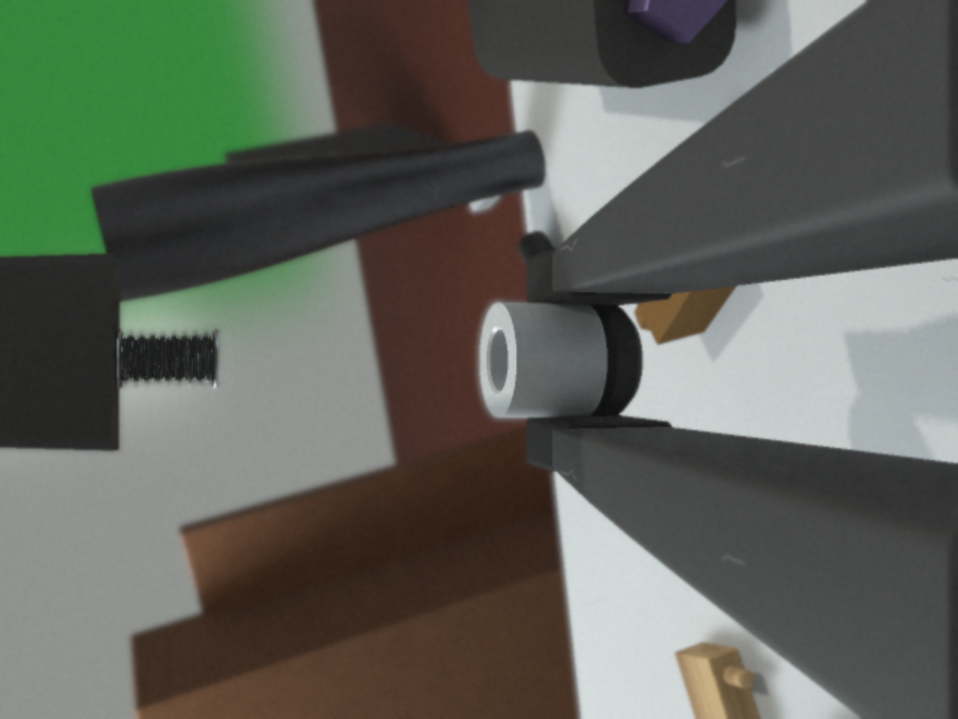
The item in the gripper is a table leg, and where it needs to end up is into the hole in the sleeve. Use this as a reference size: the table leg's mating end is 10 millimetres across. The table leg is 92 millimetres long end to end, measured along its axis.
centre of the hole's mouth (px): (496, 360)
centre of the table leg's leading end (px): (218, 358)
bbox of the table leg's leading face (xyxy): [217, 328, 220, 388]
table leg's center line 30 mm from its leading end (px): (11, 358)
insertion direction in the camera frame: [0.95, 0.00, 0.31]
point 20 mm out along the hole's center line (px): (383, 359)
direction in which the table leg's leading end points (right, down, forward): [0.95, 0.00, 0.31]
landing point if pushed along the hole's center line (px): (497, 359)
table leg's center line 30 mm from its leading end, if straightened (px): (11, 357)

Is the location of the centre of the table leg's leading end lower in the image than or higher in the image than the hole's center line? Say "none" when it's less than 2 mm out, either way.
none

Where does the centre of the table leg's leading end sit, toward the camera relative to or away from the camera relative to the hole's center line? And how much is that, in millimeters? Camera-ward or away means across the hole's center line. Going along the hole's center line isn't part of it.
0 mm

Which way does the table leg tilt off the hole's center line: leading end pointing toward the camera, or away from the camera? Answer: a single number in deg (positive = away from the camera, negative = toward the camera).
0.2
